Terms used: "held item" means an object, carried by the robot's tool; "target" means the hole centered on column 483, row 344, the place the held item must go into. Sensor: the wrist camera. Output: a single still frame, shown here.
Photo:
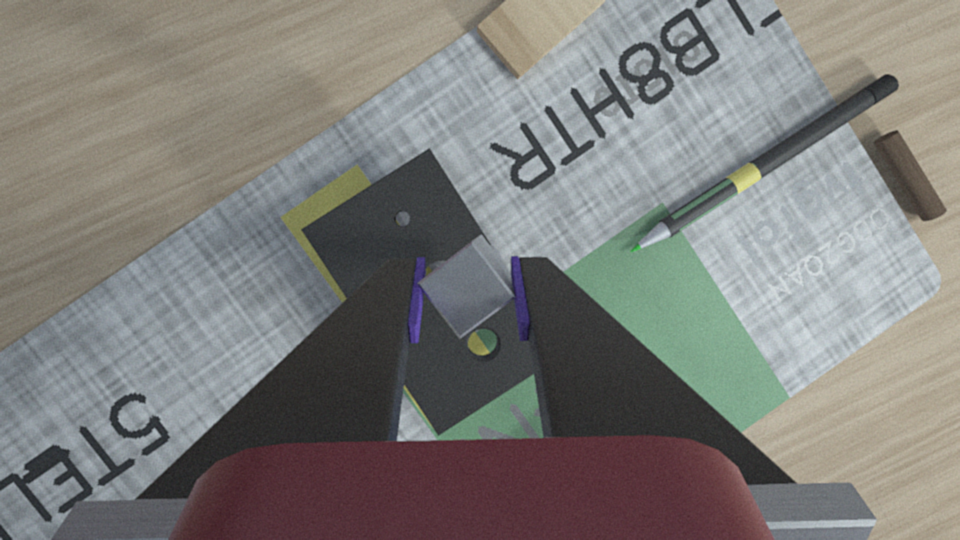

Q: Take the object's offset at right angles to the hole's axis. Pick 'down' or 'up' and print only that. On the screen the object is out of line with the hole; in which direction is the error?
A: up
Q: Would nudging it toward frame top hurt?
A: Yes
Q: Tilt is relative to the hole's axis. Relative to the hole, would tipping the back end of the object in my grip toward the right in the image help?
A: Yes
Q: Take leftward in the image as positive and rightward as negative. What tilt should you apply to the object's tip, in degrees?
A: 7.3°
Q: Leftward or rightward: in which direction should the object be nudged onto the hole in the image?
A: Rightward
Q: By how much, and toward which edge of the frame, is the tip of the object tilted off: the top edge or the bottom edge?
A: 2.2° toward the top edge
